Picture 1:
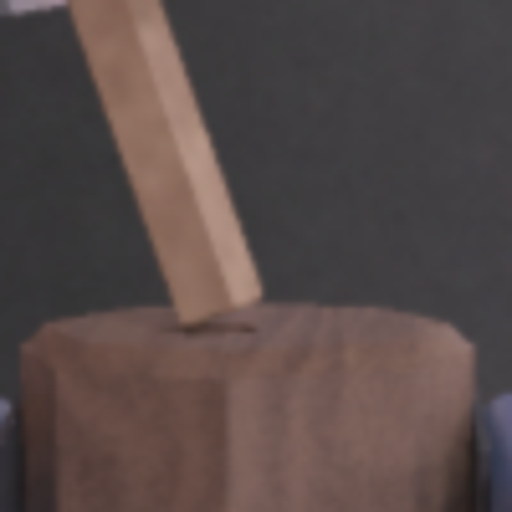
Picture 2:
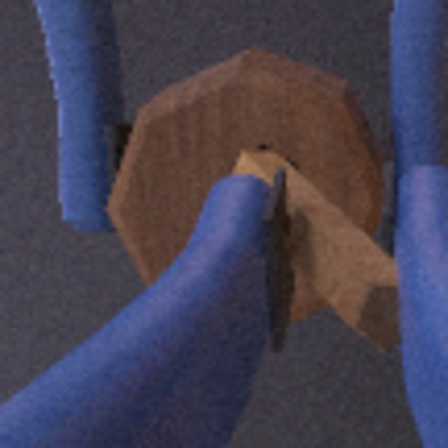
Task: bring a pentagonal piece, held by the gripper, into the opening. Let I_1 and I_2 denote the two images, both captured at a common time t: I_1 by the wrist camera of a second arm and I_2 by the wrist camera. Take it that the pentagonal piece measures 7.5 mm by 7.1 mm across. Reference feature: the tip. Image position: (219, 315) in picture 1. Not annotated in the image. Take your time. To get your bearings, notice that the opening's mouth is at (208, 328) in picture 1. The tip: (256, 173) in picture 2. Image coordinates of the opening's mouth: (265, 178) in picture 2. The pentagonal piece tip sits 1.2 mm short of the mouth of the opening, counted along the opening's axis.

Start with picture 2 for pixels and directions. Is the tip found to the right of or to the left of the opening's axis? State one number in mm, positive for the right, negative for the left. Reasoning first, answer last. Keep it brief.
Tip at (256, 173), opening at (265, 178)
Gap along the axis ≈ 1.2 mm
Pushed straight in, it lands at (257, 171)
Its miss has a component of 7.9 px to the left
Scale that way ≈ 7.42 px/mm
Offset = 7.9 / 7.42 = 1.1 mm
Answer: -1.1
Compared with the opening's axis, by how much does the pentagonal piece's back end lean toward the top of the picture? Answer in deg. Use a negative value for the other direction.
-2
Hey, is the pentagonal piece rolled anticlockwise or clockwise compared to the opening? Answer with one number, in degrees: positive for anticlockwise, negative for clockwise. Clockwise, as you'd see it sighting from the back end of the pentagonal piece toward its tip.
27
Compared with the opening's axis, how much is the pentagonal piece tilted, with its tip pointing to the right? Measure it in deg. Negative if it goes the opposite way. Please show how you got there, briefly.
Tip at (256, 173)
50 mm back along its center line: (369, 293)
If it were straight, that would be at (192, 288)
The difference has a component of 174.0 px to the right
At about 10.46 px/mm, that's 174.0 / 10.46 = 16.6 mm
Its back end leans asin(16.6 / 50) = 19° that way, so its tip points to the left
Answer: -19
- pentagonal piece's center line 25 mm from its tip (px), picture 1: (118, 29)
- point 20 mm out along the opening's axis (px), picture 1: (206, 87)
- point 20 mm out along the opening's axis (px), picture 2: (246, 215)
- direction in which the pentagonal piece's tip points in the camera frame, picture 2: [-0.32, -0.15, 0.93]
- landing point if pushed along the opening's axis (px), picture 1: (219, 330)
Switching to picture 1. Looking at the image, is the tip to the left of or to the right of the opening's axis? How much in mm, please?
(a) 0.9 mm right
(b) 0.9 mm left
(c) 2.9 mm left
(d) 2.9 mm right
a
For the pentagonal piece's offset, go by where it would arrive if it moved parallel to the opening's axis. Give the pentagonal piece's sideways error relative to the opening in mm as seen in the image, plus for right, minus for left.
+0.9 mm
